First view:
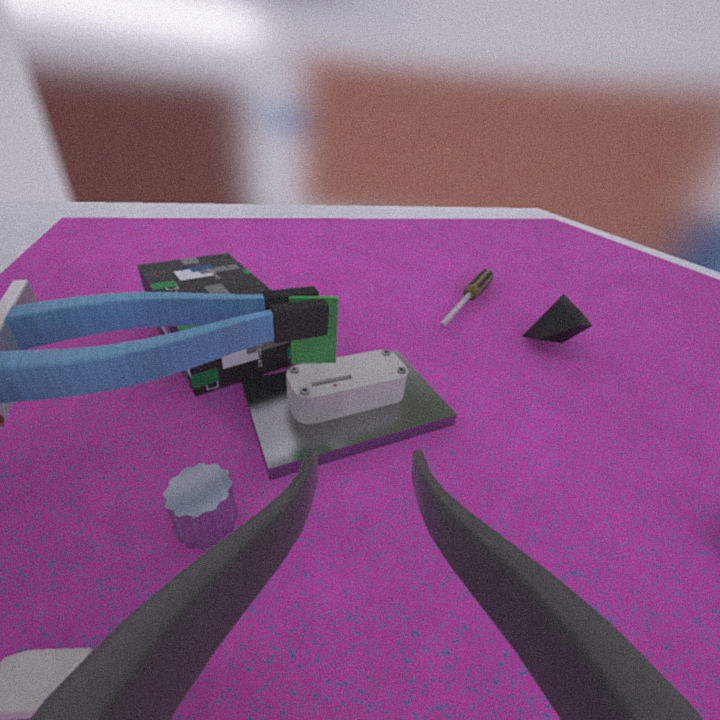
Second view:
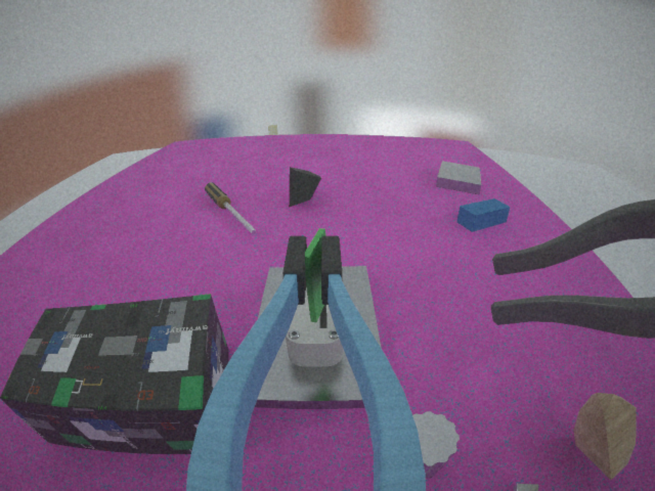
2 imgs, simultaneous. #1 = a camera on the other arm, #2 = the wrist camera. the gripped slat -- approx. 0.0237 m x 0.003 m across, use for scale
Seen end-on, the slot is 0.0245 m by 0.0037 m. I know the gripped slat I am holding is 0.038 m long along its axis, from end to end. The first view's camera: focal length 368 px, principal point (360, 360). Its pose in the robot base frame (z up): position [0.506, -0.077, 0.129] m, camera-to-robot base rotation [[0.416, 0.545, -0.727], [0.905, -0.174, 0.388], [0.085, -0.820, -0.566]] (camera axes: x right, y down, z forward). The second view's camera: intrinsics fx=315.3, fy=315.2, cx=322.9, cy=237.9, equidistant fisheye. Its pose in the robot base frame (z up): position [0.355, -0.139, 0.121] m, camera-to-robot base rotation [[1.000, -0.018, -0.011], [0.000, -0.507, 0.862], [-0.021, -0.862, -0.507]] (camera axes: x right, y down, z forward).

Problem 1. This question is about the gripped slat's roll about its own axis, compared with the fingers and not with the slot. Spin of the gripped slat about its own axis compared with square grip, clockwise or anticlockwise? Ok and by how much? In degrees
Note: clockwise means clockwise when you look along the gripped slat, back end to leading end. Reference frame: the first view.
Clockwise, 16°
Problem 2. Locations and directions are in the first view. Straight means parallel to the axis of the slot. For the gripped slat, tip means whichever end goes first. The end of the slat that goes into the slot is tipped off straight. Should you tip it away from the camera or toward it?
away
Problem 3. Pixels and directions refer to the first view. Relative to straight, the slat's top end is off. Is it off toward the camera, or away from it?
away
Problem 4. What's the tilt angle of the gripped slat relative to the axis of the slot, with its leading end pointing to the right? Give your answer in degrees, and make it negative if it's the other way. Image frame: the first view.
1
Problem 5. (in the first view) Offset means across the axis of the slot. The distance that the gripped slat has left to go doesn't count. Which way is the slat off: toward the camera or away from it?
Toward the camera, 3.1 mm.
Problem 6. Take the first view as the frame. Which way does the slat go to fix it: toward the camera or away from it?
Away from the camera, 3.1 mm.
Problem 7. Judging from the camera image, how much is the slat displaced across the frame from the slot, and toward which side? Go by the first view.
10.4 mm toward the left
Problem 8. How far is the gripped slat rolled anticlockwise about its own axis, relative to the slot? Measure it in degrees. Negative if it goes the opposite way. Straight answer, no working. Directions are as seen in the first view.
-16
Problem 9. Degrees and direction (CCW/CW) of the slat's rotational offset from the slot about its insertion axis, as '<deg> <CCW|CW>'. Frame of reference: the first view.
16 CW
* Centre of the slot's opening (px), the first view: (331, 380)
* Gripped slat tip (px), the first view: (313, 362)
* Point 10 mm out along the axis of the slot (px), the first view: (332, 366)
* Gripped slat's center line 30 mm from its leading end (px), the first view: (313, 311)
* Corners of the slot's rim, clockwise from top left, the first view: (310, 382), (350, 374), (352, 377), (312, 386)
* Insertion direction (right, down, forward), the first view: [-0.09, 0.82, 0.57]
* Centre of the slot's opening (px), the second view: (323, 311)
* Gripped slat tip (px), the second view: (320, 306)
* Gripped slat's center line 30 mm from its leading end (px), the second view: (315, 256)
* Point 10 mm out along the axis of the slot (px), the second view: (322, 298)
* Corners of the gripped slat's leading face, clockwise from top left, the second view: (324, 290), (330, 291), (316, 323), (310, 322)
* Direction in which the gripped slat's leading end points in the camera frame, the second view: [0.07, 0.86, 0.50]
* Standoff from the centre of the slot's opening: 14.4 mm
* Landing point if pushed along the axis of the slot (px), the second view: (321, 325)
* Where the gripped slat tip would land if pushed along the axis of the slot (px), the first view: (313, 382)
